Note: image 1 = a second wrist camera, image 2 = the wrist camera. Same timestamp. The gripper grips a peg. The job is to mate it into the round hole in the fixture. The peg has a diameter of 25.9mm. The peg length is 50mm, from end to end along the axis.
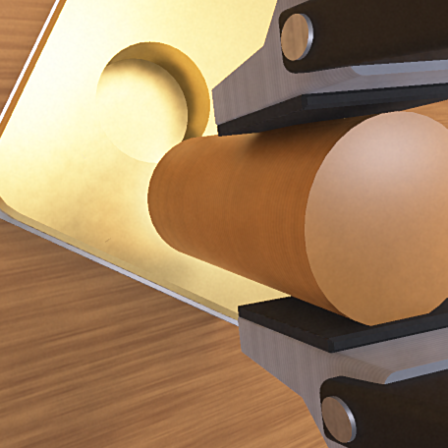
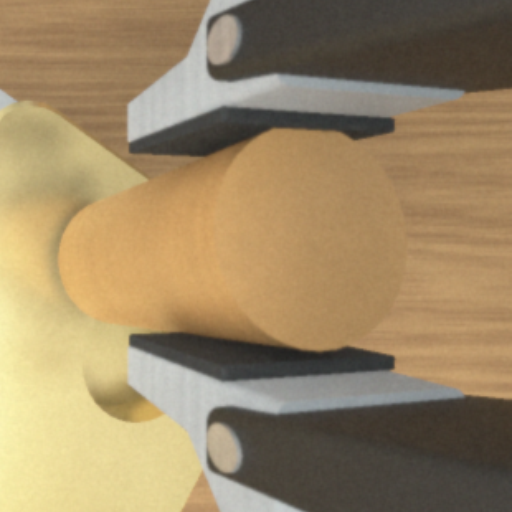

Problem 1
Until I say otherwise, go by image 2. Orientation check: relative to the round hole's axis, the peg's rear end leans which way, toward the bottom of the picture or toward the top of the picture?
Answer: Up
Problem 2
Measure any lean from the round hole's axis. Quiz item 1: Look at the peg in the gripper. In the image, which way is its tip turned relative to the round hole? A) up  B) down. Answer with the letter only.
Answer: B
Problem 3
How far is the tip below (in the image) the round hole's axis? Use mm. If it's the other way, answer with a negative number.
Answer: -19
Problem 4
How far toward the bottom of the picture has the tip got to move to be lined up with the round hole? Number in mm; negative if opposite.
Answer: 19
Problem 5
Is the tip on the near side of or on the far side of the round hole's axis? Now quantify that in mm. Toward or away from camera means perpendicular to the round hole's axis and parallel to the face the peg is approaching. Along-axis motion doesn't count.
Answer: Near side, 12 mm
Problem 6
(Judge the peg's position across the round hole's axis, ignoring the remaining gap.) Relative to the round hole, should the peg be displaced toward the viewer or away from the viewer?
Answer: Away from the viewer
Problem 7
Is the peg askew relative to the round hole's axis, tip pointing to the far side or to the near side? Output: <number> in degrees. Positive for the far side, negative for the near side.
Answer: 2
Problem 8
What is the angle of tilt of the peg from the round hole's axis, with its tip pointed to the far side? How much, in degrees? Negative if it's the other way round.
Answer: 2
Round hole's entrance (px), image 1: [154, 102]
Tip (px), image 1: [203, 197]
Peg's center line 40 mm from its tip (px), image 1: [337, 213]
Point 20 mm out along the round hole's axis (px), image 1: [193, 78]
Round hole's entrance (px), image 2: [139, 361]
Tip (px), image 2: [118, 260]
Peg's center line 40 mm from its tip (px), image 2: [254, 242]
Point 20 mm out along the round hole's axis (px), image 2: [195, 385]
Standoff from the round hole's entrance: 4 mm
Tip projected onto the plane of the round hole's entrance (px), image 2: [109, 260]
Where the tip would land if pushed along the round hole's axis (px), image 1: [195, 197]
